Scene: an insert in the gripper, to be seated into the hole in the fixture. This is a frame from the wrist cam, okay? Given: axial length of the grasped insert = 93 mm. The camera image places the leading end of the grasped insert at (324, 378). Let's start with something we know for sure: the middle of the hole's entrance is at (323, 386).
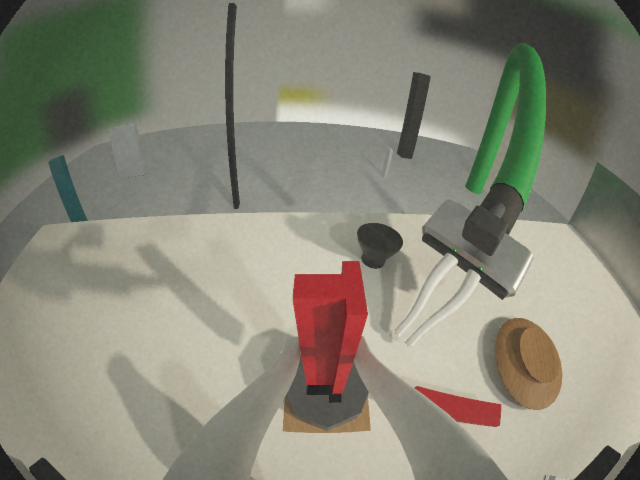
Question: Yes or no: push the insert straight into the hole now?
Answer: Yes. It's lined up and straight, so push it straight in.
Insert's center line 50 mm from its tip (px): (325, 345)
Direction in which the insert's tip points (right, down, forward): [0.00, 0.77, 0.63]
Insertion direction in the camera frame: [0.00, 0.77, 0.63]
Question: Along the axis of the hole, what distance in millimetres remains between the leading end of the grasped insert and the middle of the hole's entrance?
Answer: Hard to tell at this size: probably 13 to 32 mm. A closer look would settle it.
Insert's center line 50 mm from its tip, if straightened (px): (325, 345)
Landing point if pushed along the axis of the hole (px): (323, 386)
